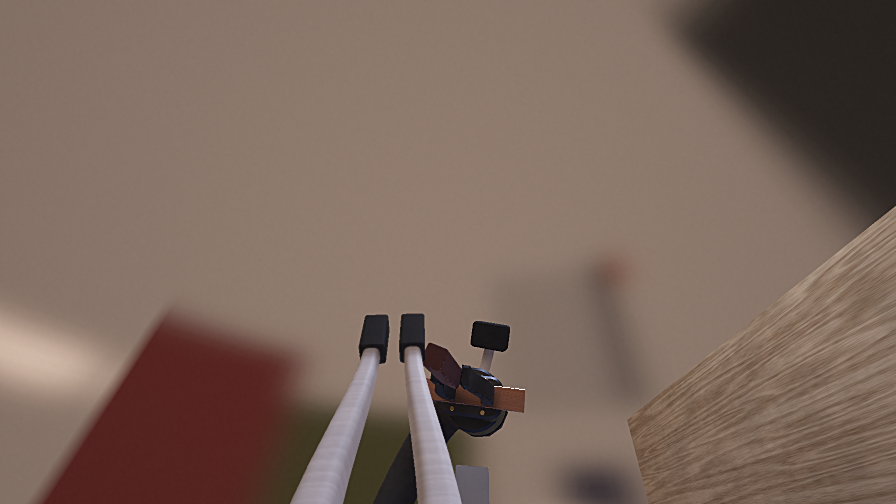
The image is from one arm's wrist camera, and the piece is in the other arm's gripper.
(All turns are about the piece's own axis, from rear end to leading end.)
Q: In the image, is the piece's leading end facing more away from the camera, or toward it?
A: Toward
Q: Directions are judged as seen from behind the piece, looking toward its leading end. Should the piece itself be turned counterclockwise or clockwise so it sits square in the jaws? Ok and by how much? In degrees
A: 16 deg clockwise
